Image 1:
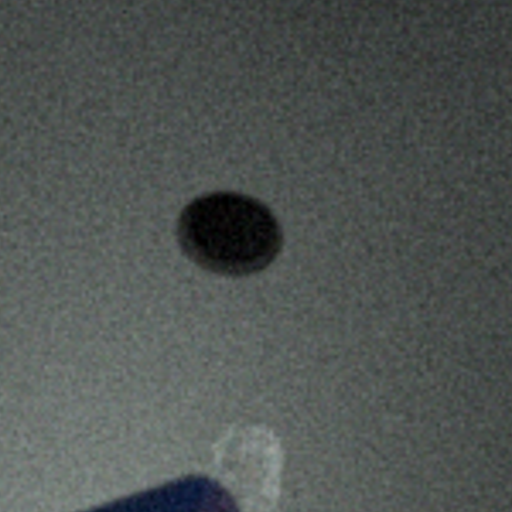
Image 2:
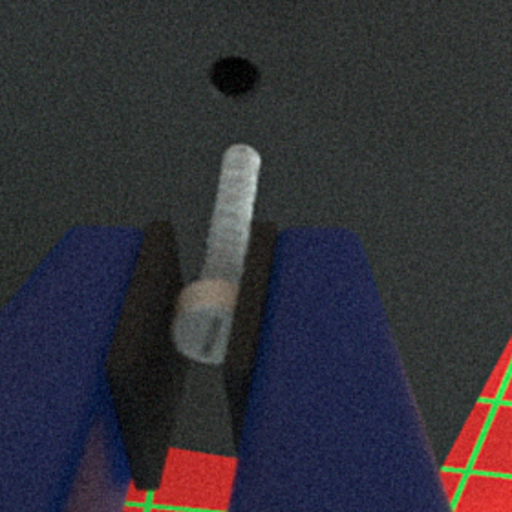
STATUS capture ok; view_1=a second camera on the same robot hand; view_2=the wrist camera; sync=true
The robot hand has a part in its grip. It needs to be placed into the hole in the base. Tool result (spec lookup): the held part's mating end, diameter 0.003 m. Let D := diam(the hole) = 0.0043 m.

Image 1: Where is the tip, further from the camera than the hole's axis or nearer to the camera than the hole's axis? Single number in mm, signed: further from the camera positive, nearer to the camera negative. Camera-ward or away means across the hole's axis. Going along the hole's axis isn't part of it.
0.1

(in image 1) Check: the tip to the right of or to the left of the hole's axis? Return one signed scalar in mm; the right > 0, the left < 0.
2.0

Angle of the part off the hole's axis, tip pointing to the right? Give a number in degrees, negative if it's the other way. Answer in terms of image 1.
2.5

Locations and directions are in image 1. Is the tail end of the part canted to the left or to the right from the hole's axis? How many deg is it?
Left, 2.5°

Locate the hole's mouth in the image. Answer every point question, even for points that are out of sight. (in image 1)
(229, 234)

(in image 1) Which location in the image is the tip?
(250, 450)

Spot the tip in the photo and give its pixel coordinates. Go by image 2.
(241, 158)

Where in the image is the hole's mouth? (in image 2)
(233, 79)

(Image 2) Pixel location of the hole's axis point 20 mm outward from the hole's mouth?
(227, 210)

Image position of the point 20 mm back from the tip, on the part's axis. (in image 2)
(214, 321)

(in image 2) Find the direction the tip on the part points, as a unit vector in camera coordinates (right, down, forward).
[-0.03, -0.65, 0.76]

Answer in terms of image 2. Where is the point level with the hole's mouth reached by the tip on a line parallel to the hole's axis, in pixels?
(245, 63)

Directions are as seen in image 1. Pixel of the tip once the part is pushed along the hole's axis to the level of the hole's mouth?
(272, 242)

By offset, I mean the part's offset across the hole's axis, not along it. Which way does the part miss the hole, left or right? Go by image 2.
right

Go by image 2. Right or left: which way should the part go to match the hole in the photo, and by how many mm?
Left, 1.0 mm

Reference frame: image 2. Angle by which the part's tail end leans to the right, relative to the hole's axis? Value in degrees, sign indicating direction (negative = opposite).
-4.3
